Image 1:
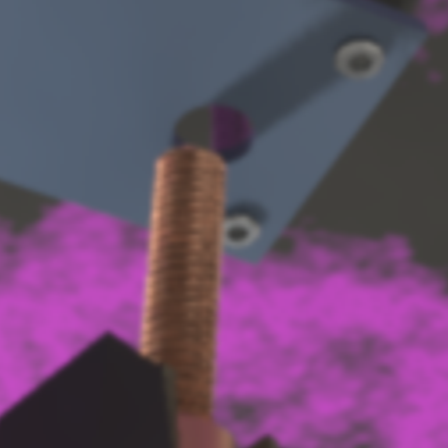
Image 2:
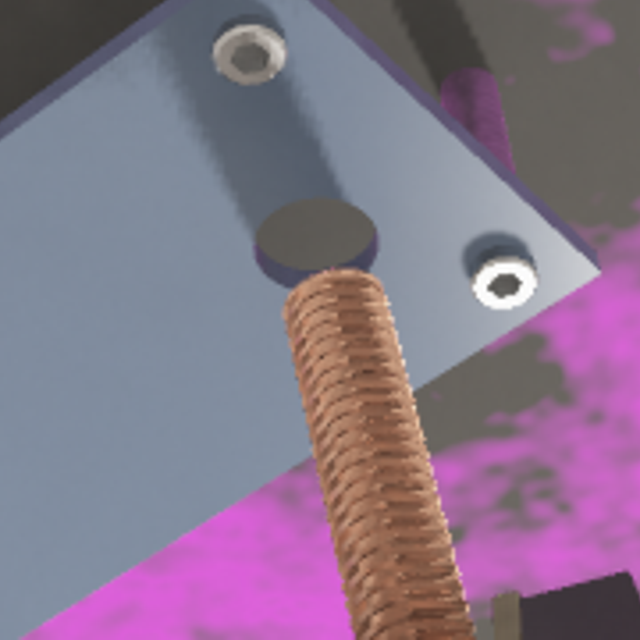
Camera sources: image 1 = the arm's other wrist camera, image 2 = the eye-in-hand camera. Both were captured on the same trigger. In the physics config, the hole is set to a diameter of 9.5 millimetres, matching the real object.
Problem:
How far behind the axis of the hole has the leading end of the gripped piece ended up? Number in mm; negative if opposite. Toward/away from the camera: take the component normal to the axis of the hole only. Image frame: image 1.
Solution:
2.3

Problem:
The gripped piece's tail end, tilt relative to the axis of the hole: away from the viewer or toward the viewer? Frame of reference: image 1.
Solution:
Away

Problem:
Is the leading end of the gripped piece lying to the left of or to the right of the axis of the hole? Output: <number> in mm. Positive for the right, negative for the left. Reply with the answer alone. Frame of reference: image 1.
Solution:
-2.6

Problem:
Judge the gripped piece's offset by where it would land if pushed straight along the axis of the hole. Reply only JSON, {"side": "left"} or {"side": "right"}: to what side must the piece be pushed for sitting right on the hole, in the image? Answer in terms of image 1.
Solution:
{"side": "right"}

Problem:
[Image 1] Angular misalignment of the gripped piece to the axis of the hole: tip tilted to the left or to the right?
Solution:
Right

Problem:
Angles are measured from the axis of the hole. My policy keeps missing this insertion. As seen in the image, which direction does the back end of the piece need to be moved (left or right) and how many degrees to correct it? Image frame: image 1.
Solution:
Right, 5 degrees
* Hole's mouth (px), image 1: (213, 135)
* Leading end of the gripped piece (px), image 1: (191, 164)
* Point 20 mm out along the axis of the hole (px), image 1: (220, 277)
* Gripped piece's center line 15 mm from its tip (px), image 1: (183, 286)
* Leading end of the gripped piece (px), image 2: (333, 298)
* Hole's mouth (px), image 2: (316, 245)
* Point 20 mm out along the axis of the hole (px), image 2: (331, 458)
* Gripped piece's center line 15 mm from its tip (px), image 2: (375, 475)
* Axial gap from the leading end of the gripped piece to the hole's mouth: 2.2 mm
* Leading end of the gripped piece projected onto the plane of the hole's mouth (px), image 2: (331, 277)
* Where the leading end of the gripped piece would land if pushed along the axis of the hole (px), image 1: (191, 150)
